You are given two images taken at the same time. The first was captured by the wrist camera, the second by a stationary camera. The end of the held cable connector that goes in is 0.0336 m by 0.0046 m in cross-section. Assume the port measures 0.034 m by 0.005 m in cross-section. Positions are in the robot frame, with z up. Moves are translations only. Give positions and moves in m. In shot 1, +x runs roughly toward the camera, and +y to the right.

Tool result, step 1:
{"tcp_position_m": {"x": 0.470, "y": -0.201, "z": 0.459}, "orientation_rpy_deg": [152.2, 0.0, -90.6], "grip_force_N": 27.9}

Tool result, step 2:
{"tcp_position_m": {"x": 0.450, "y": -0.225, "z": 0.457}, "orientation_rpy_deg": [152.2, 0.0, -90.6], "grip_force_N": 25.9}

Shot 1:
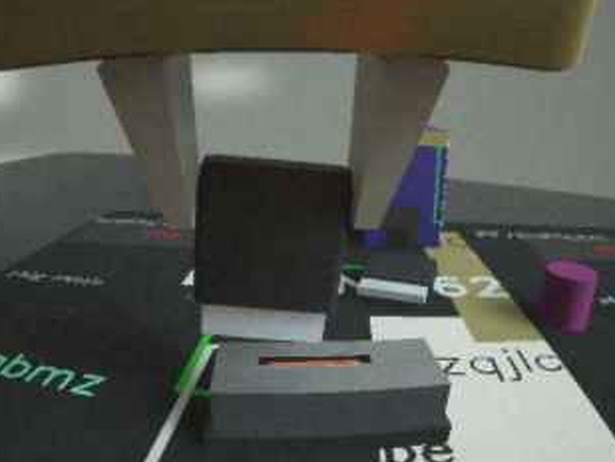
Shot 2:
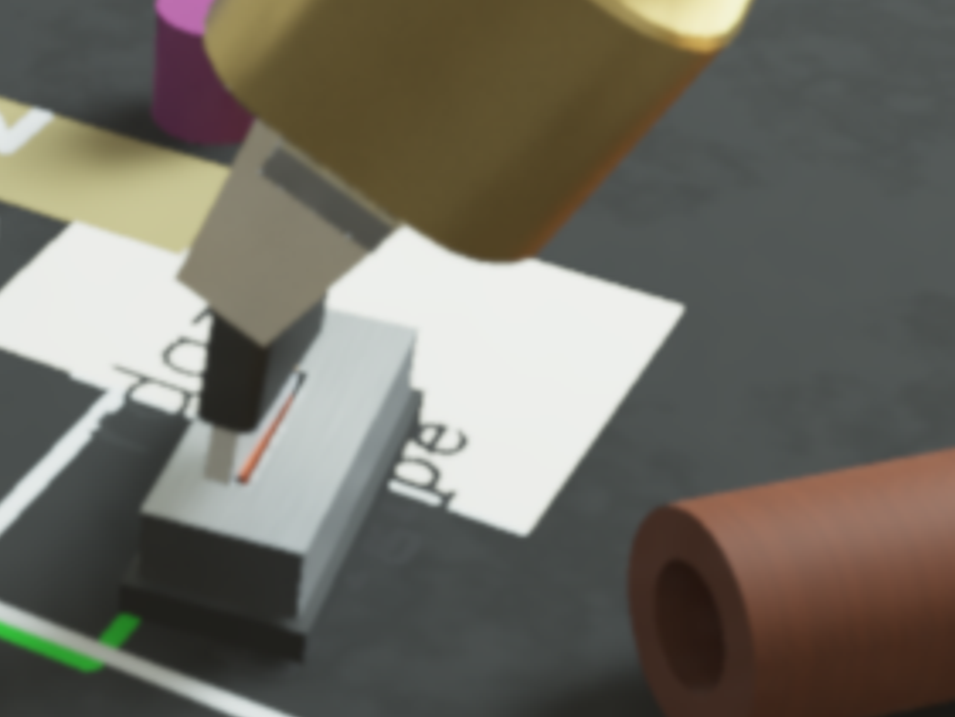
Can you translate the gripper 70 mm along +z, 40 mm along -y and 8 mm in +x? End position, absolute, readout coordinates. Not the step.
{"x": 0.458, "y": -0.265, "z": 0.527}
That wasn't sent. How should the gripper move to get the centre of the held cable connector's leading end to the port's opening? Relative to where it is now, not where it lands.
{"x": -0.002, "y": 0.016, "z": -0.010}
